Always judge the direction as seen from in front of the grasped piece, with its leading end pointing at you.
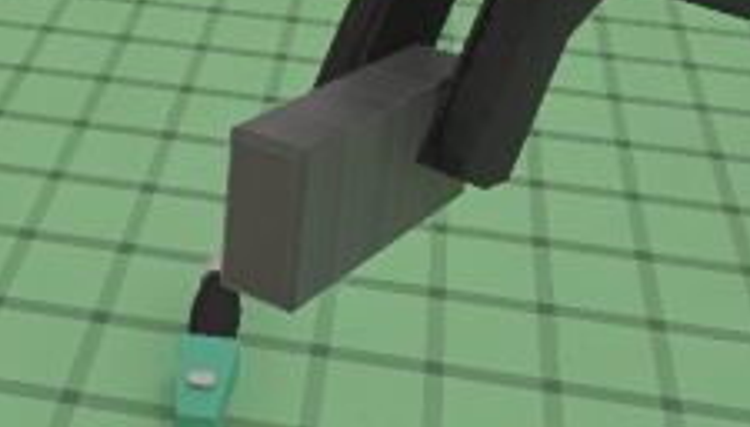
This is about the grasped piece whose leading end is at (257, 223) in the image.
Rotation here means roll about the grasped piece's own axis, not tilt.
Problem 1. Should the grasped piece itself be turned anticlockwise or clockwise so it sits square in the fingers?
clockwise
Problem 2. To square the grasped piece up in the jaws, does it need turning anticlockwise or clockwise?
clockwise
